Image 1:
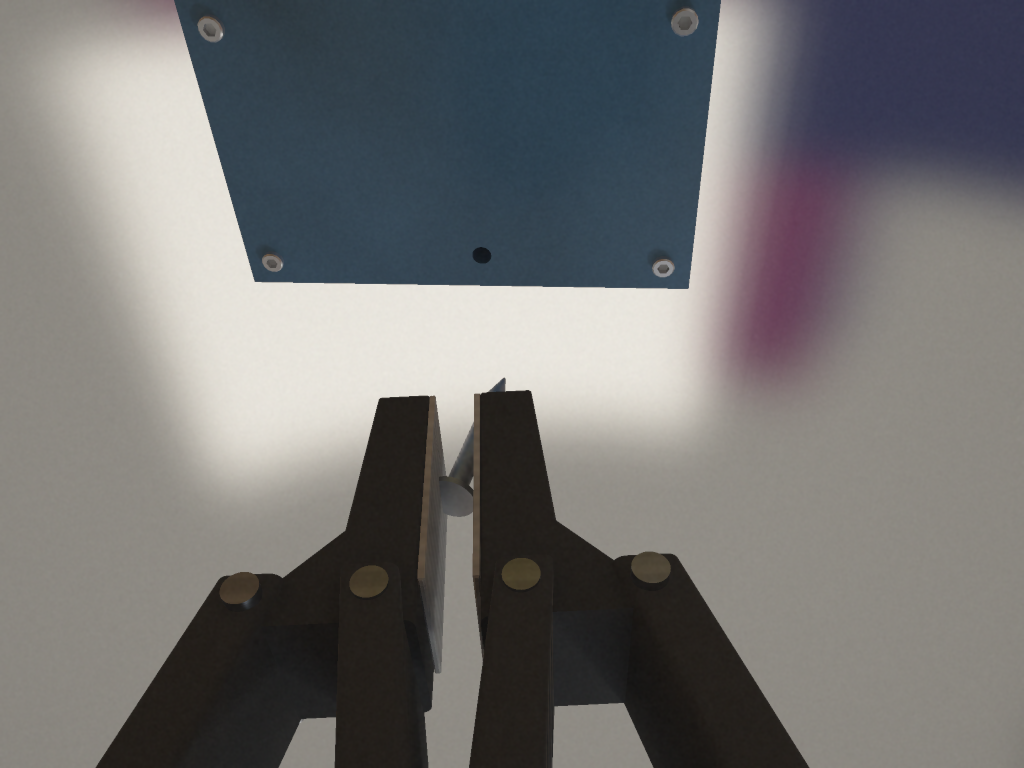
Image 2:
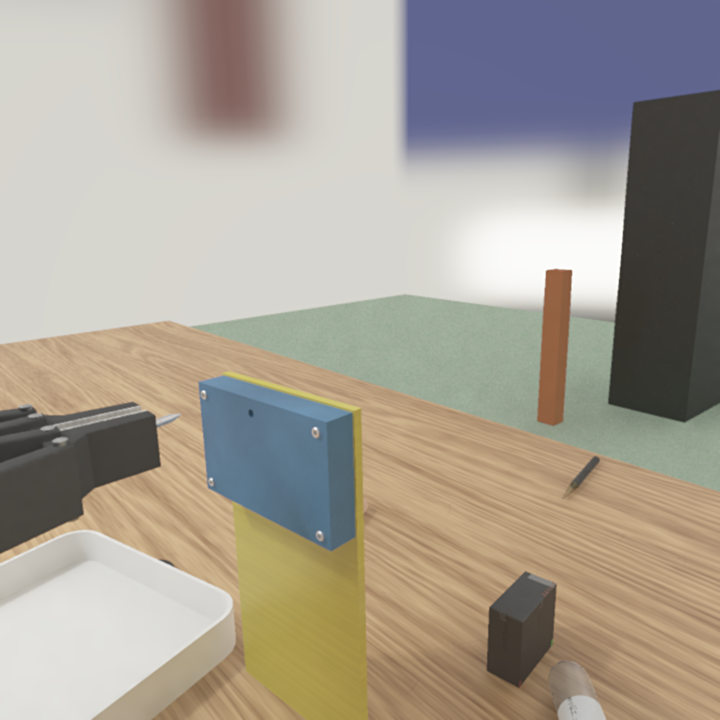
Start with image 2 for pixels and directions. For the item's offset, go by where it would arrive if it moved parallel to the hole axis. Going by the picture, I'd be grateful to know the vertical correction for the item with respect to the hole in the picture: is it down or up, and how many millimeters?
Down, 9 mm

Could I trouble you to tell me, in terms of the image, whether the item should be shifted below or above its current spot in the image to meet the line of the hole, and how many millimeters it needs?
Below, 9 mm

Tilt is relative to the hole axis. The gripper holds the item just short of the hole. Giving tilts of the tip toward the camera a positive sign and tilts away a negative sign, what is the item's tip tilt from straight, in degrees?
-9.7°

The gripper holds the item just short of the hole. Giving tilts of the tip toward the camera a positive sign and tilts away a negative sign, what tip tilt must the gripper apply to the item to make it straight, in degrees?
+9.7°

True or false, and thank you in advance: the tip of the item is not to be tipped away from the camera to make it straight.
True

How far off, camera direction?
4 mm too far from the camera.

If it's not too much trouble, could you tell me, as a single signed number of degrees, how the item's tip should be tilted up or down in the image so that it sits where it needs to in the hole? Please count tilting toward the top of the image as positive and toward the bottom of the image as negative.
-4.0°

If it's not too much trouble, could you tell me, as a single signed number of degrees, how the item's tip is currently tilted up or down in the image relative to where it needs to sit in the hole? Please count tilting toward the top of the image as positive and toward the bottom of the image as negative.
+4.0°

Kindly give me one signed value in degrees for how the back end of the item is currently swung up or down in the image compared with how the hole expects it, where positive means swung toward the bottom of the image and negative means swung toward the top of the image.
+4.0°
